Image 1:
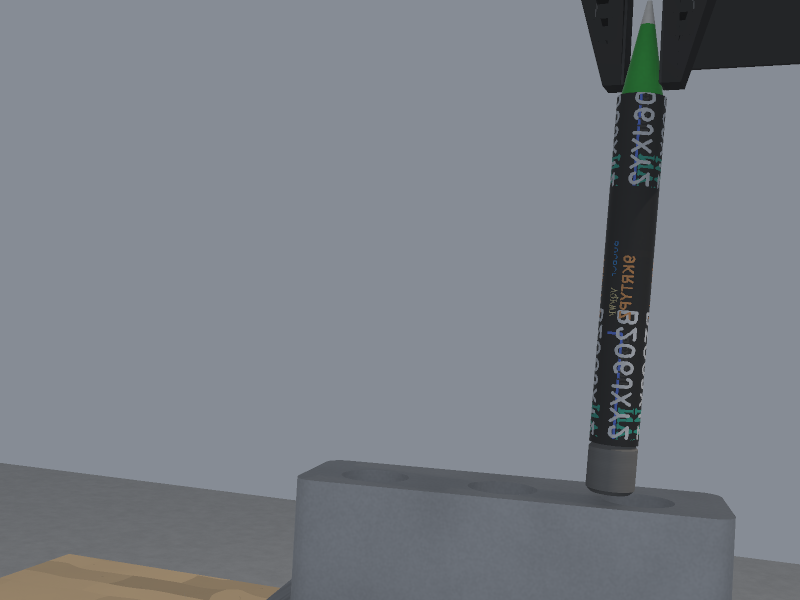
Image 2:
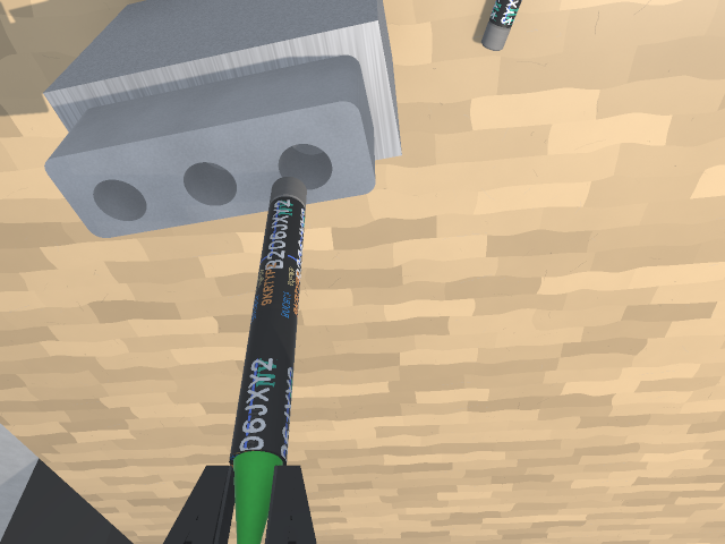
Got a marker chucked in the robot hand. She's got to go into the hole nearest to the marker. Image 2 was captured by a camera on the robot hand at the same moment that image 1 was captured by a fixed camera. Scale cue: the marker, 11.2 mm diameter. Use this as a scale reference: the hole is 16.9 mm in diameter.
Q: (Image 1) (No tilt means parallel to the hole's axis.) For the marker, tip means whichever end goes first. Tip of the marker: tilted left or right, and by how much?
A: Left by 1.8°
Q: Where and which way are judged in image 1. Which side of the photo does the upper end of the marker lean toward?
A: The right.
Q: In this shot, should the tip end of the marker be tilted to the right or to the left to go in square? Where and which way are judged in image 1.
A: It should be tilted to the right.
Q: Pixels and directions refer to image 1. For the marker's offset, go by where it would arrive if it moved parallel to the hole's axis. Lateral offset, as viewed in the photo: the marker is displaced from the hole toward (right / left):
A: Left
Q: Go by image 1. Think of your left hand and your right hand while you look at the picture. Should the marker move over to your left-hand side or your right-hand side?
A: It should move over to the right-hand side.
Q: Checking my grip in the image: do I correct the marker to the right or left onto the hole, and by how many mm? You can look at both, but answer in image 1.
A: Right, 6.4 mm
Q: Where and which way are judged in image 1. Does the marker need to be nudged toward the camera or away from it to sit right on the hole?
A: Away from it
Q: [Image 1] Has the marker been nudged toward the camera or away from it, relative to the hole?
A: Toward it
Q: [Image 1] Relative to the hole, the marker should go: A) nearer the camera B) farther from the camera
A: B
